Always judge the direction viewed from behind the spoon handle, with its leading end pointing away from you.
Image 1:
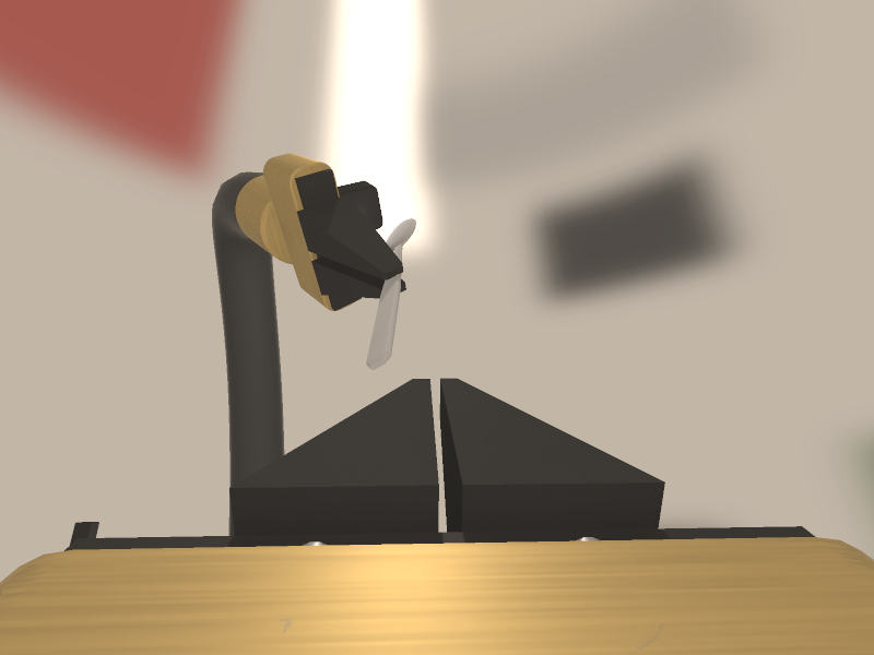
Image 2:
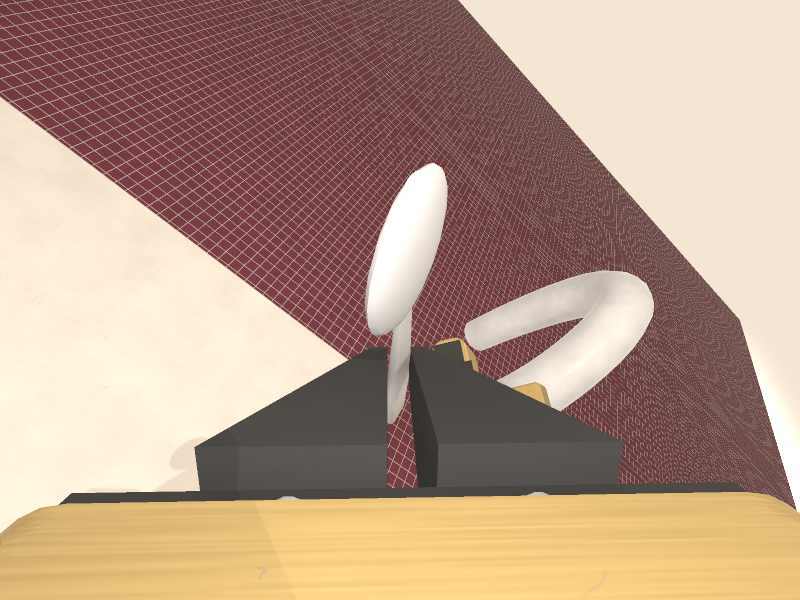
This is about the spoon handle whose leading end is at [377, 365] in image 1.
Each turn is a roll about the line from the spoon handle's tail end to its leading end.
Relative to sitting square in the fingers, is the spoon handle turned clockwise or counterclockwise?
clockwise
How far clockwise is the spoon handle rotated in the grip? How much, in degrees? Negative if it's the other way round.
31.1
